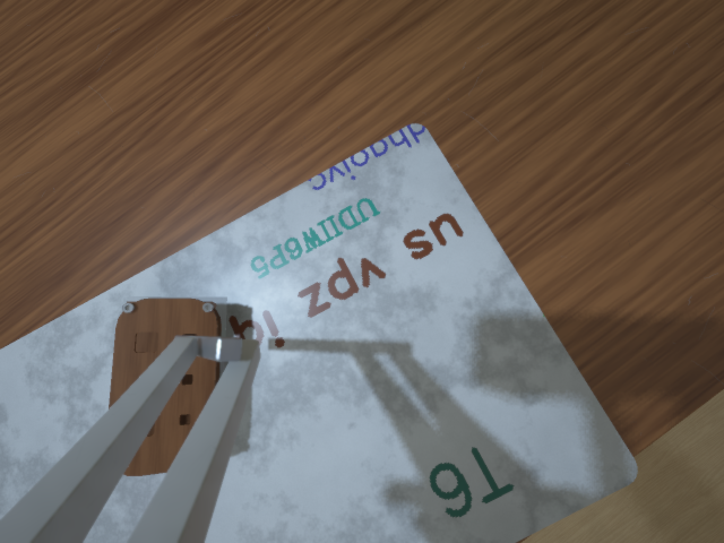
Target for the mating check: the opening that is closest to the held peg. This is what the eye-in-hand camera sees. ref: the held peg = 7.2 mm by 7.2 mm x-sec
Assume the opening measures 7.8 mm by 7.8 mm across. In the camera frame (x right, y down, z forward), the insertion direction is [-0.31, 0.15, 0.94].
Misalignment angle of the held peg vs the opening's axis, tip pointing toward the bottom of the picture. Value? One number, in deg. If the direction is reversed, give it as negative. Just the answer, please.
1
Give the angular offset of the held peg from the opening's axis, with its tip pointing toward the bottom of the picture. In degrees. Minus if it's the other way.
1
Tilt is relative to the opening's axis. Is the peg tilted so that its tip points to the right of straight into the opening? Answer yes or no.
no
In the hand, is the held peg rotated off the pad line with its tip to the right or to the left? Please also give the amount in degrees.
36 degrees left
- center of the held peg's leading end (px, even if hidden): [182, 342]
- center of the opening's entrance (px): [189, 340]
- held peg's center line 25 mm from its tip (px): [193, 344]
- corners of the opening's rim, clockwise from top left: [182, 334], [197, 333], [196, 347], [181, 348]
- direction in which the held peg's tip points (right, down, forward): [-0.61, 0.14, 0.78]
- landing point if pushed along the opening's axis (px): [191, 340]
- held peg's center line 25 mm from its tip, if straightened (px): [170, 346]
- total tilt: 20 degrees
